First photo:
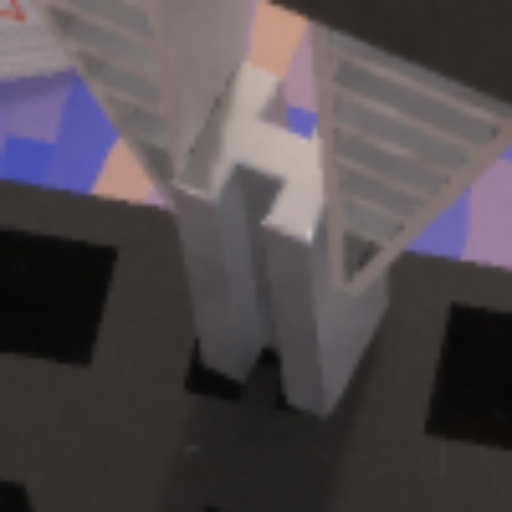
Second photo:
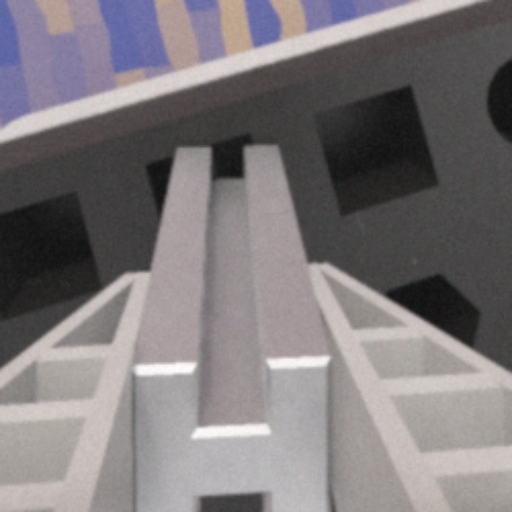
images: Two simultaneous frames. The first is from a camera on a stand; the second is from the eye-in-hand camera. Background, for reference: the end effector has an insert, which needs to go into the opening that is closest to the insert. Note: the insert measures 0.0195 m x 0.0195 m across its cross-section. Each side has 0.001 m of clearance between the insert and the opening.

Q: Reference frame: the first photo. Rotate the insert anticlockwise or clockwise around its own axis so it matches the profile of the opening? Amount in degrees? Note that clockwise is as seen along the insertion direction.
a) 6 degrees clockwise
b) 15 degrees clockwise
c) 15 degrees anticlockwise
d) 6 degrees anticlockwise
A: c
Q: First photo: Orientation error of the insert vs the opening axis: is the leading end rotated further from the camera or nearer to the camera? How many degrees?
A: Further, 3 degrees
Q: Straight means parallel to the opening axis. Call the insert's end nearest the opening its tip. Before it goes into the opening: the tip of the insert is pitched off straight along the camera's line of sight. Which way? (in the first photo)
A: Away from the lens
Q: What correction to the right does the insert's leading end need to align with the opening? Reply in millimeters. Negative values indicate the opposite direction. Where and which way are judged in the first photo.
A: -3.4
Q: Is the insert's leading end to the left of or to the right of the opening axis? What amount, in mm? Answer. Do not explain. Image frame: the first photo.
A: Right, 3.4 mm
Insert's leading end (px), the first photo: (296, 336)
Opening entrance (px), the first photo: (272, 338)
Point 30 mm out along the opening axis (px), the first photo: (270, 243)
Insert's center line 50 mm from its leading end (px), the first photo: (277, 190)
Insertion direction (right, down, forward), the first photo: [0.07, 0.46, 0.89]
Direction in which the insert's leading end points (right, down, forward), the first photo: [0.12, 0.41, 0.90]
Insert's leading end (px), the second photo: (228, 195)
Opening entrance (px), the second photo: (212, 201)
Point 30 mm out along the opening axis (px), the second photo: (211, 274)
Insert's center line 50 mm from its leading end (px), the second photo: (230, 374)
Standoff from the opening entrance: 0.9 mm
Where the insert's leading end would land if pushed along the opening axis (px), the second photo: (227, 193)
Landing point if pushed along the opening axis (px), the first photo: (296, 339)
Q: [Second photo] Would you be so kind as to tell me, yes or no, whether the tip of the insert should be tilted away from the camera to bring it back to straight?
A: Yes
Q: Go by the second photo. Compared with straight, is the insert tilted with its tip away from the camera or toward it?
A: It's tilted with its tip toward the camera.
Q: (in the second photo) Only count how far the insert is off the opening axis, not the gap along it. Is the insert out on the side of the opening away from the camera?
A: No
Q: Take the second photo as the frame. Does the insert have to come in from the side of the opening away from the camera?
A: No
